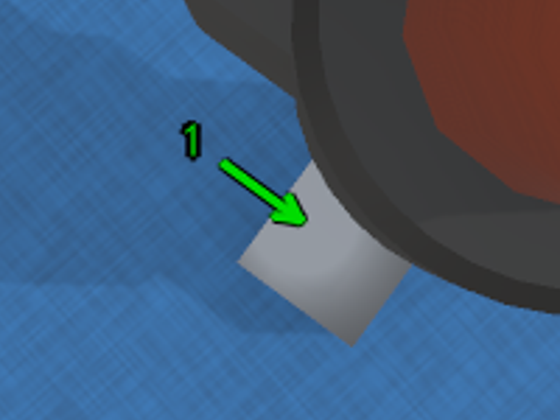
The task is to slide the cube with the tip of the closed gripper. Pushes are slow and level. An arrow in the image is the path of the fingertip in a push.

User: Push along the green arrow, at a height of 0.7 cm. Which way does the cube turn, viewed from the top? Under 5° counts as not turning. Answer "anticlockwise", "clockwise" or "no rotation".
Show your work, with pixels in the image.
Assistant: The push goes from (224, 164) to (300, 219).
In the image, it goes mostly right.
The center of mass is at (334, 245).
The push's line passes through the center of mass.
Pushing right, through the center of mass, slides it with almost no turn.
Answer: no rotation
